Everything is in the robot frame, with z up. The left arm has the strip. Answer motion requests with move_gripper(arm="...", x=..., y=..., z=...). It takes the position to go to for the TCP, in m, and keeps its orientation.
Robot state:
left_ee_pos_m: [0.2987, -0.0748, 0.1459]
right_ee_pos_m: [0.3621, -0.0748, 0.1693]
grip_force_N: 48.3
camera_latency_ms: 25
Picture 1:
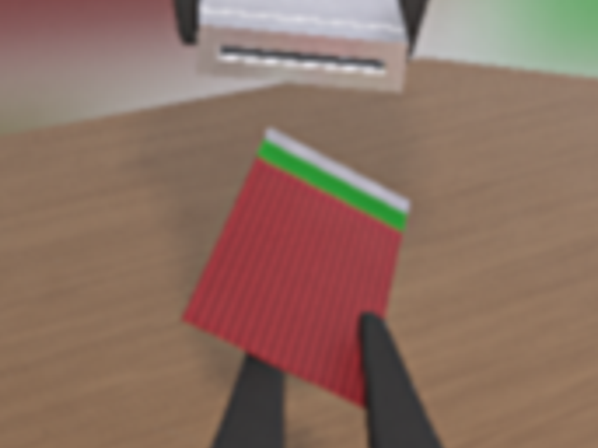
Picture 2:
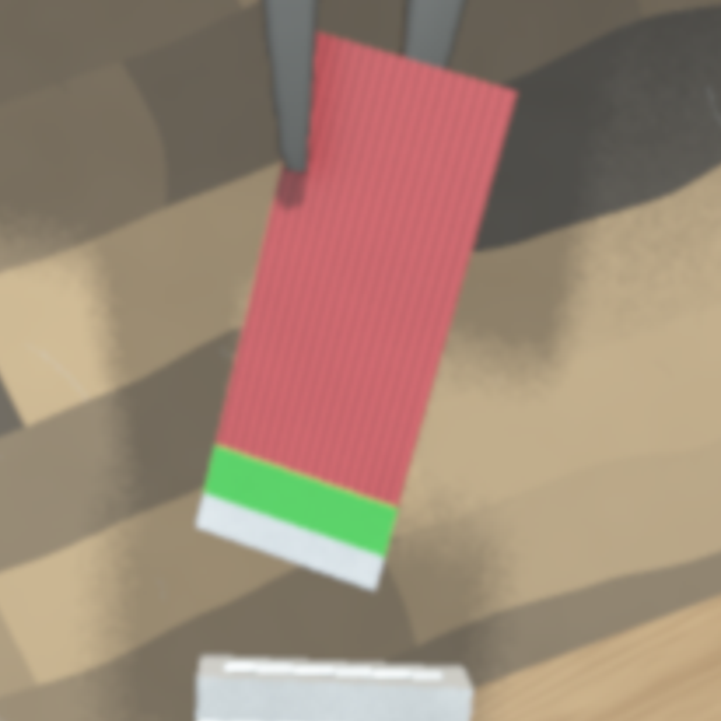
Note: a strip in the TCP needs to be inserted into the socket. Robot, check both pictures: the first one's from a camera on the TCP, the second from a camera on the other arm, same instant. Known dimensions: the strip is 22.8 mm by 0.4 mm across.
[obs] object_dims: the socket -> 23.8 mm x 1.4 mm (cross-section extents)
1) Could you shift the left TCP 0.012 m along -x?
move_gripper(arm="left", x=0.2867, y=-0.0748, z=0.1459)

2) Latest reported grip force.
48.3 N
